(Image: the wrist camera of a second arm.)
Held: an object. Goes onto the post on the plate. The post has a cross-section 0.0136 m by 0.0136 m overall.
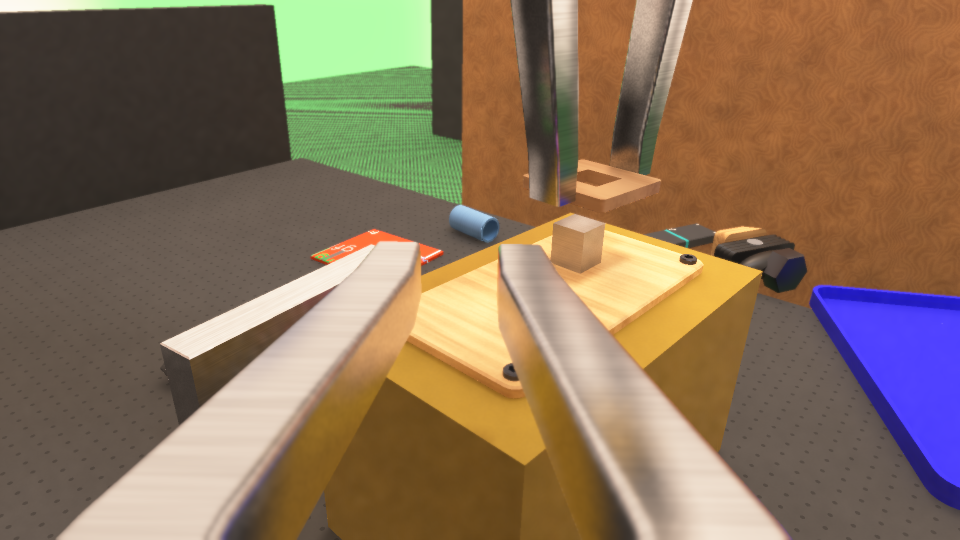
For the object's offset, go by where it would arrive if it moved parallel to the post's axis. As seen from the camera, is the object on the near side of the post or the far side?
far
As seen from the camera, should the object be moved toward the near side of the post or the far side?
near
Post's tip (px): (579, 223)
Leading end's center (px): (590, 190)
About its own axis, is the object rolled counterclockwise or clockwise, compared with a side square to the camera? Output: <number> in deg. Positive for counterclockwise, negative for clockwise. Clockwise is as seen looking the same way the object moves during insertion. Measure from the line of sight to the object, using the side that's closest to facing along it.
-35
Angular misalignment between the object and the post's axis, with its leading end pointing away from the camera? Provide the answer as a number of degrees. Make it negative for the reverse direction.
-1
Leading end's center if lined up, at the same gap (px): (582, 194)
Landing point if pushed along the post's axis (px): (587, 218)
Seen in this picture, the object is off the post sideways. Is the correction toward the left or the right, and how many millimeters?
Toward the left, 3 mm
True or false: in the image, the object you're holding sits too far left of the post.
False
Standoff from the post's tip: 11 mm
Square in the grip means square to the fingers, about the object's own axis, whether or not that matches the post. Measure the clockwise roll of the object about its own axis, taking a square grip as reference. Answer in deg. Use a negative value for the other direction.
0
